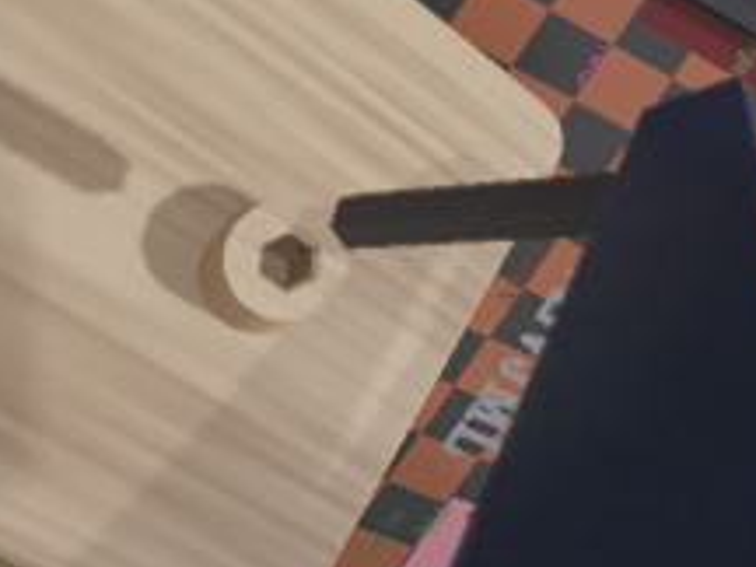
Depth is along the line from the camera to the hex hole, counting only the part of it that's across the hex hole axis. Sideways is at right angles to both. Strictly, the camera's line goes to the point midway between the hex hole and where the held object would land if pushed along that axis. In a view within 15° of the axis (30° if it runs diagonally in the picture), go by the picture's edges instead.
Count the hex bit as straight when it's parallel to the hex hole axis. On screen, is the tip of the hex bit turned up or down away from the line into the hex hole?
up

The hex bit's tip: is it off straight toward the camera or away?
Toward, by 8°.

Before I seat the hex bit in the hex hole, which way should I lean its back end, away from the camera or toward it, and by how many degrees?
Toward the camera, by 8 degrees.

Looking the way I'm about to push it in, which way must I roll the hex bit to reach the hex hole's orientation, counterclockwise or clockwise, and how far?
Counterclockwise, 11°.

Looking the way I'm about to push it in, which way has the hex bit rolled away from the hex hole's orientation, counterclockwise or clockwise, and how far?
Clockwise, 11°.
